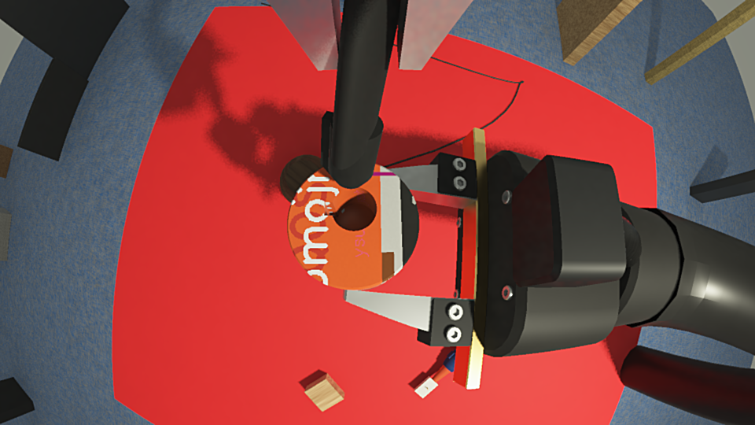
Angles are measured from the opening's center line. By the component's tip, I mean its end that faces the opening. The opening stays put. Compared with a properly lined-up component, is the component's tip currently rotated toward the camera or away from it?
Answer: The tip is rotated 17° toward the camera.
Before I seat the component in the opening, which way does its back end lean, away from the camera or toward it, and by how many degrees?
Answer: Away from the camera, by 17 degrees.
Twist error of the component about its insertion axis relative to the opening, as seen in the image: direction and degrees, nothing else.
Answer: clockwise 16°
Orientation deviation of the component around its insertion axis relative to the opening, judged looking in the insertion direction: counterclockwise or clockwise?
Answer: clockwise
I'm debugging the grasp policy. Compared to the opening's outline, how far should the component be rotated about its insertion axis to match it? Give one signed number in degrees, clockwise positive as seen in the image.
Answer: -16°
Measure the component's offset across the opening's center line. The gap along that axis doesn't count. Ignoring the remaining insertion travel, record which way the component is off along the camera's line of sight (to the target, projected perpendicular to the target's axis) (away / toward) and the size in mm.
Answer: Away, 8.1 mm
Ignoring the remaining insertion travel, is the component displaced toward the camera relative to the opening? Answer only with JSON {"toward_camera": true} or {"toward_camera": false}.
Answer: {"toward_camera": false}
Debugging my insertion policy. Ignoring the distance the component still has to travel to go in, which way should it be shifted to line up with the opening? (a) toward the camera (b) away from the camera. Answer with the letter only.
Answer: a
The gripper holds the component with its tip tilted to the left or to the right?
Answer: The tip is tilted to the left.
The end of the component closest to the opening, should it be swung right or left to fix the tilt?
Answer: It should be swung right.
